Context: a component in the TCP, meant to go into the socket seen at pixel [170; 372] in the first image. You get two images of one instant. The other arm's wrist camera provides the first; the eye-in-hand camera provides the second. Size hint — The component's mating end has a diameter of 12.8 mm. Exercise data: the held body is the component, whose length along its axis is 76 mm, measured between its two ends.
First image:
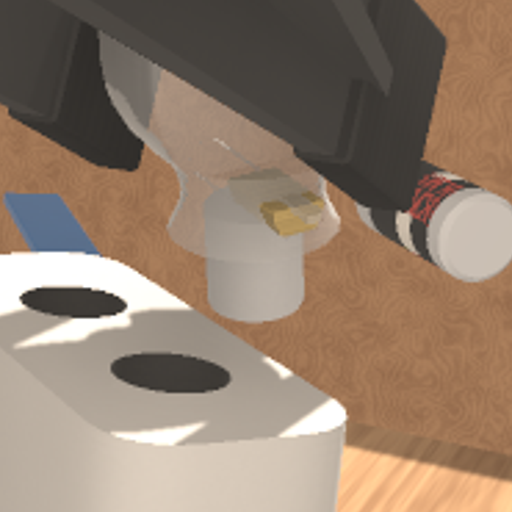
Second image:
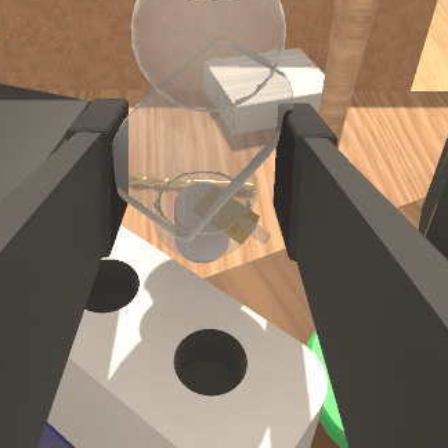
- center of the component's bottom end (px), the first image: (255, 300)
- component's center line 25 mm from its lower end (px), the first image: (250, 127)
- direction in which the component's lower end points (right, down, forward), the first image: [0.09, 0.90, 0.43]
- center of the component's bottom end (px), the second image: (202, 240)
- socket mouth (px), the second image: (210, 360)
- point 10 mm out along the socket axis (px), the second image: (213, 330)
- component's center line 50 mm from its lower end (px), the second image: (206, 96)
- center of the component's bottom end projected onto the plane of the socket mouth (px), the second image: (202, 244)
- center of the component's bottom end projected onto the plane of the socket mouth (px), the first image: (254, 311)

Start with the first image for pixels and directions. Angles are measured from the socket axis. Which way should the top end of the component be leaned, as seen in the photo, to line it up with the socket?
Right

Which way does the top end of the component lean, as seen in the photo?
Left

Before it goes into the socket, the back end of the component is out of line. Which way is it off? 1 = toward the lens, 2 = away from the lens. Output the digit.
1

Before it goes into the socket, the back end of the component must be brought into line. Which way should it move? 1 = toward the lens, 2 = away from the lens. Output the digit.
2

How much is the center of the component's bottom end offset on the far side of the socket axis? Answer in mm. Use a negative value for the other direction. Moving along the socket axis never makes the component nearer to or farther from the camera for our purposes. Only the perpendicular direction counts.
+29

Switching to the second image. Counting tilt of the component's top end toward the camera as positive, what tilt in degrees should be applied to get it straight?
-14°
